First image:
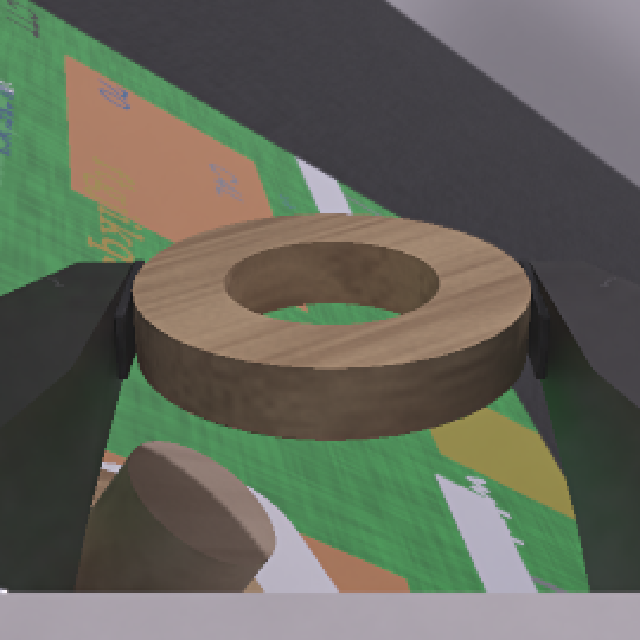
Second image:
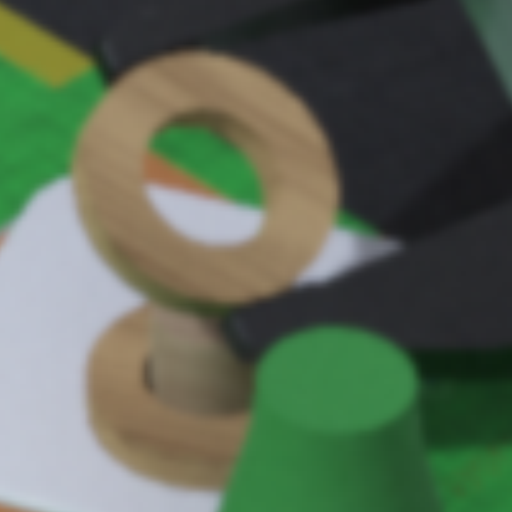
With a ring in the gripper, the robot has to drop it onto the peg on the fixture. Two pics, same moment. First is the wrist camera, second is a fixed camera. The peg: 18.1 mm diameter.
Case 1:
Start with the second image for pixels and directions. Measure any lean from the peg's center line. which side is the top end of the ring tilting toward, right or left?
right
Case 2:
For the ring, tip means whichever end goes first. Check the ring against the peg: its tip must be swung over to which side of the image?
Right
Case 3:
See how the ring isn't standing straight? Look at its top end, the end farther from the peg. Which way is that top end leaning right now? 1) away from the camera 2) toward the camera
2
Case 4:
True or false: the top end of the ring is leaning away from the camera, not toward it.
False
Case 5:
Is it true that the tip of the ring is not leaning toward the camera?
Yes
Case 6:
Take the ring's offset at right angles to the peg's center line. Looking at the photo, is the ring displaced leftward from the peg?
Yes
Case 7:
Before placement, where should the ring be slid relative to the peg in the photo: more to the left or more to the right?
It should be slid more to the right.
